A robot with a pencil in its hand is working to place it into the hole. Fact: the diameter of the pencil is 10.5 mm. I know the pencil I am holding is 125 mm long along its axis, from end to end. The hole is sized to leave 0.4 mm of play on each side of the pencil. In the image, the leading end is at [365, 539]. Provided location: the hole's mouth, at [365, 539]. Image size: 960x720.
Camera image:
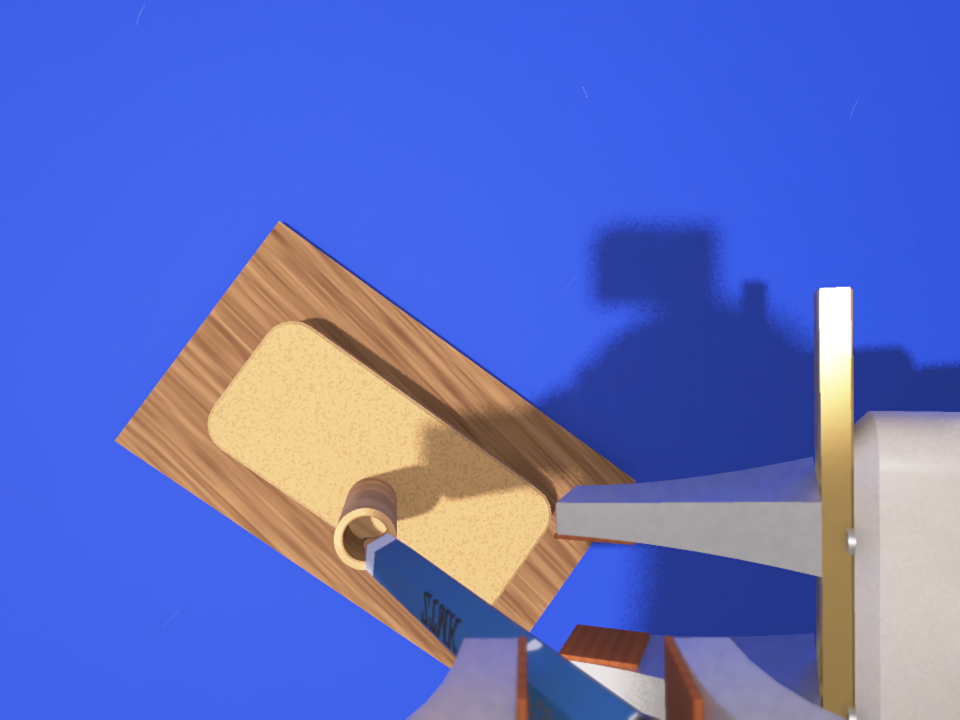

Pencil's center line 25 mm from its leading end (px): [395, 564]
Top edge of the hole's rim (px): [365, 516]
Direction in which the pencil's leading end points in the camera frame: [-0.39, 0.00, 0.92]
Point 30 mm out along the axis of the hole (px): [359, 575]
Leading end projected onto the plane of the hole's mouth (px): [365, 538]
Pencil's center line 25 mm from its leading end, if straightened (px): [360, 569]
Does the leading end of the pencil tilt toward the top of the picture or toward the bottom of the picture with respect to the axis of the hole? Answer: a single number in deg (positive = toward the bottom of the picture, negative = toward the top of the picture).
1
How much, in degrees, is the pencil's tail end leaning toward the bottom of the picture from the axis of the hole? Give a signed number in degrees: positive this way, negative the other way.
-1
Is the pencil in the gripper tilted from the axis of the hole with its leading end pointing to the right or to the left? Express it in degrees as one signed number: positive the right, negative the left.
-17
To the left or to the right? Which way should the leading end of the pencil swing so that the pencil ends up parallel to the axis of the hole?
Right
